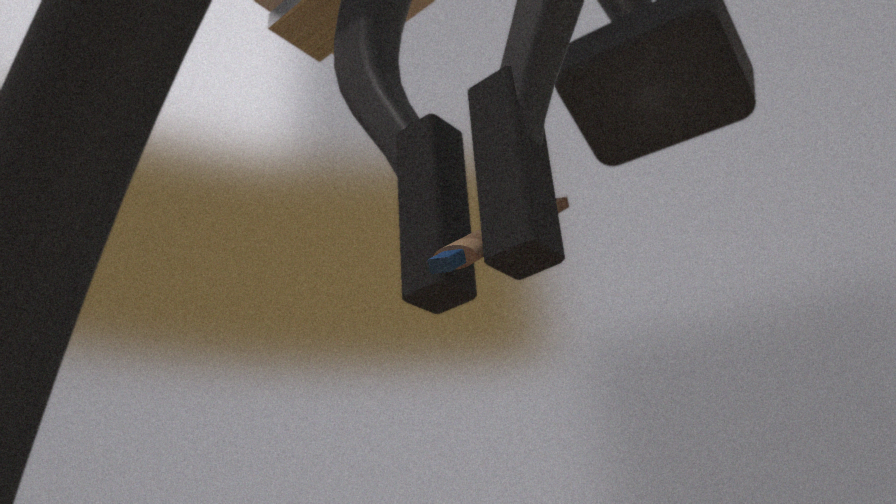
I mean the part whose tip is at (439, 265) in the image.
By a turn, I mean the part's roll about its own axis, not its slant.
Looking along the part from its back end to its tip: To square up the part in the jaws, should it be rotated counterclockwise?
no
